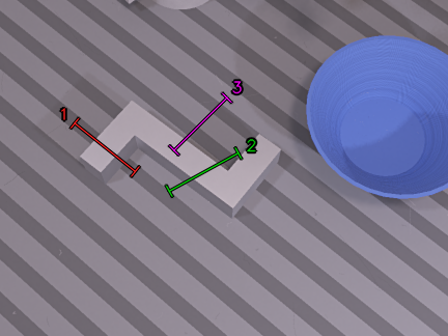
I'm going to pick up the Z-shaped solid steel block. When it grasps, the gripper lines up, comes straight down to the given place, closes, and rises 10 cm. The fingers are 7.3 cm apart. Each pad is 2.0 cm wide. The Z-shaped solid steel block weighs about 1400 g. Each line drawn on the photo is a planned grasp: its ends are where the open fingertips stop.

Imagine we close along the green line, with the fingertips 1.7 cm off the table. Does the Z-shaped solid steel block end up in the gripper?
No.
